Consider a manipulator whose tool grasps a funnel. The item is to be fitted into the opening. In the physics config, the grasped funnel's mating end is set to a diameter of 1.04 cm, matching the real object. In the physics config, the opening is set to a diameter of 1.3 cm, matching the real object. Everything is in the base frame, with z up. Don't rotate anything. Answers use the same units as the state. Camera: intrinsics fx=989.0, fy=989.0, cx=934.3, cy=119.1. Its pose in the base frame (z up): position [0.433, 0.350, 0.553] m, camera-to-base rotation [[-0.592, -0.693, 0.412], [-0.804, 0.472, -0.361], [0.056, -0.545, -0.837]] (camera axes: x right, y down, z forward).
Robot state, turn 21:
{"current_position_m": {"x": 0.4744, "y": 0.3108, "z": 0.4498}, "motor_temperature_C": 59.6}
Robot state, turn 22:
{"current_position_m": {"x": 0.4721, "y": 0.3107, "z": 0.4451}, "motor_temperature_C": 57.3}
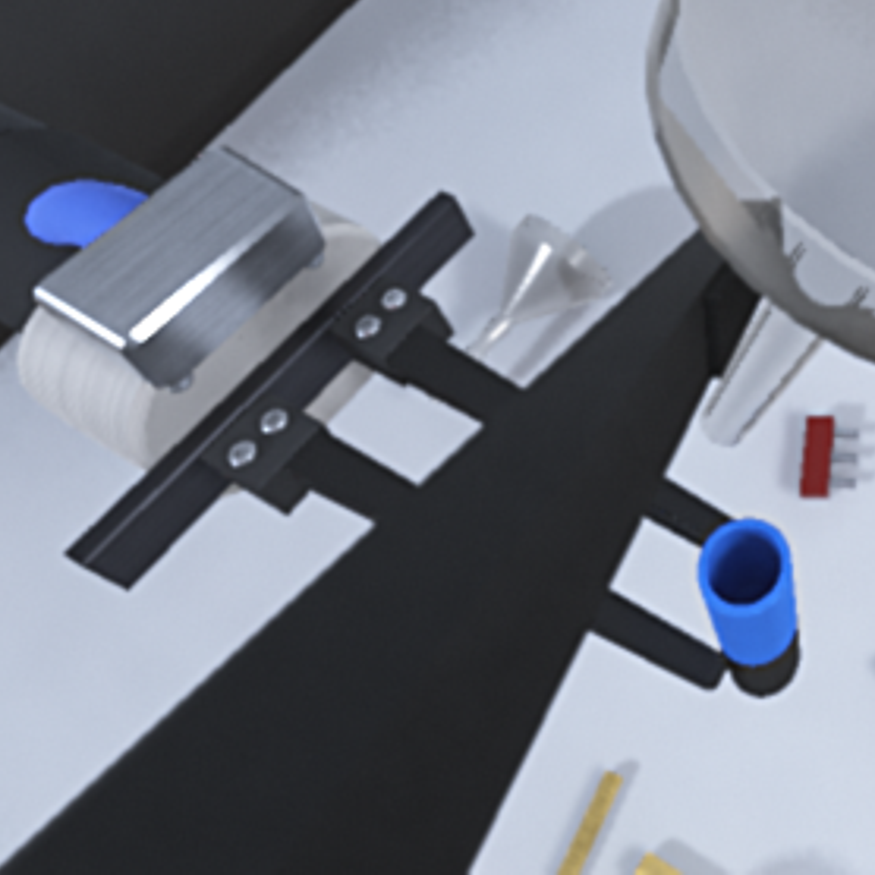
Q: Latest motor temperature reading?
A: 57.3 C

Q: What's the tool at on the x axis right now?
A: 0.4721

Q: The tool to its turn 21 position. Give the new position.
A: {"x": 0.4744, "y": 0.3108, "z": 0.4498}

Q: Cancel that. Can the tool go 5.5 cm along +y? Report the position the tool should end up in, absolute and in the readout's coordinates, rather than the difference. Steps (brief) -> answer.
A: Now at {"x": 0.4721, "y": 0.3107, "z": 0.4451}
Move by {"x": 0.0000, "y": 0.0550, "z": 0.0000}
x: 0.4721 + 0.0000 = 0.4721
y: 0.3107 + 0.0550 = 0.3657
z: 0.4451 + 0.0000 = 0.4451
=> {"x": 0.4721, "y": 0.3657, "z": 0.4451}
